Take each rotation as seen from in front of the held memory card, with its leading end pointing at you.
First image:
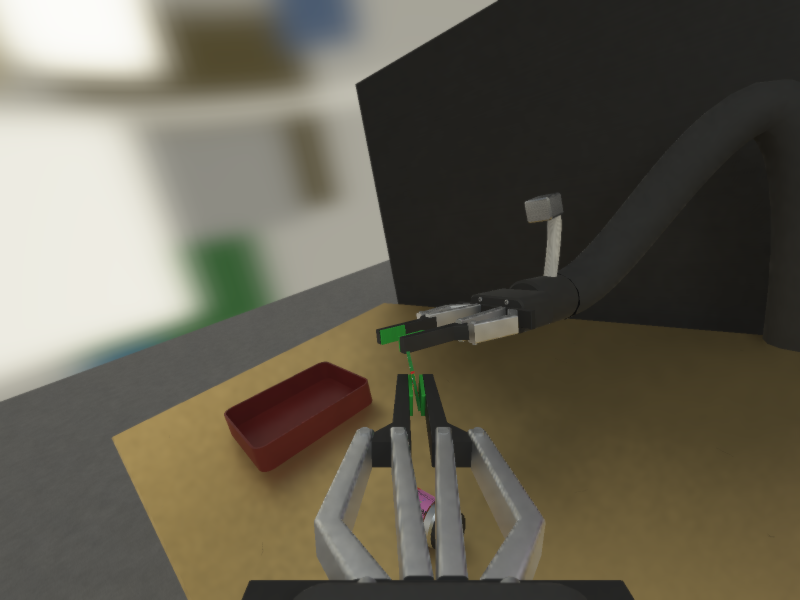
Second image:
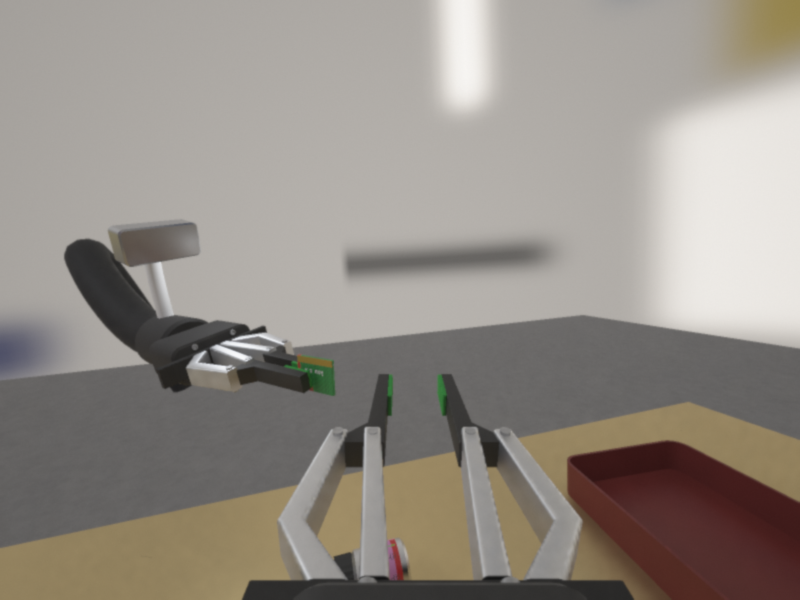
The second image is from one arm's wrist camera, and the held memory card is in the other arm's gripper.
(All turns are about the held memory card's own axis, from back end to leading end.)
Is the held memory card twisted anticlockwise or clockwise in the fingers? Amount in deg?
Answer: clockwise, 11°
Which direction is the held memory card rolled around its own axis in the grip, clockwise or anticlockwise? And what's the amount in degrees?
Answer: clockwise, 11°
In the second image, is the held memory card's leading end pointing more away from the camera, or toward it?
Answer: toward
